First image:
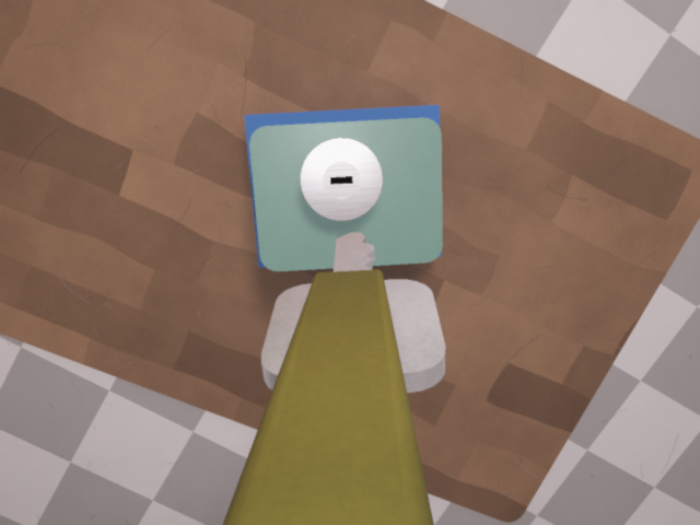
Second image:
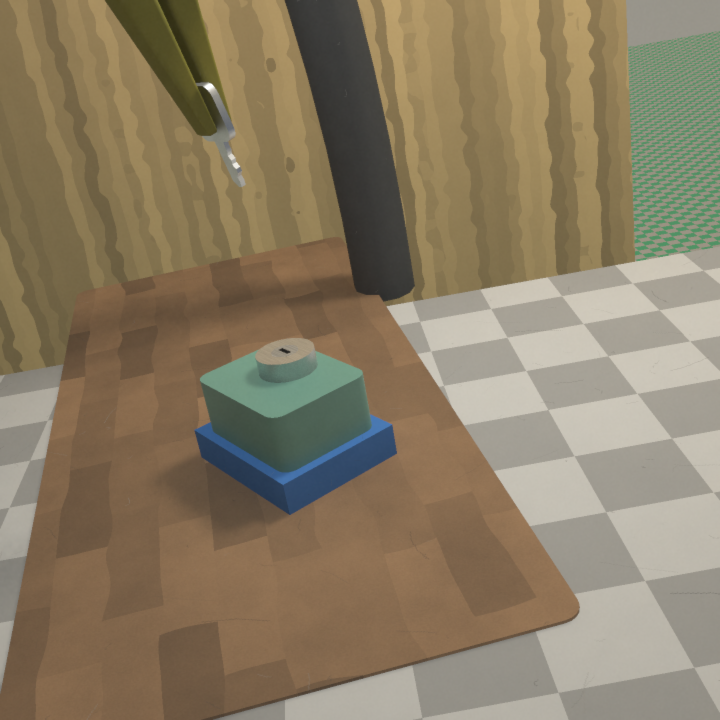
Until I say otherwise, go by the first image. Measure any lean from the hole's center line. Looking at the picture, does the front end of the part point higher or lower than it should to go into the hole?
higher

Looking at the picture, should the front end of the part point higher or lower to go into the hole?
lower

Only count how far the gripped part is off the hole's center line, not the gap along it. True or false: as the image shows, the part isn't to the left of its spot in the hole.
True

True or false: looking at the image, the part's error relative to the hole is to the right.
True

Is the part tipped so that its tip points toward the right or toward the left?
Its tip points toward the right.

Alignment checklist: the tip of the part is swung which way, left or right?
right

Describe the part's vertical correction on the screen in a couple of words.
Move it up
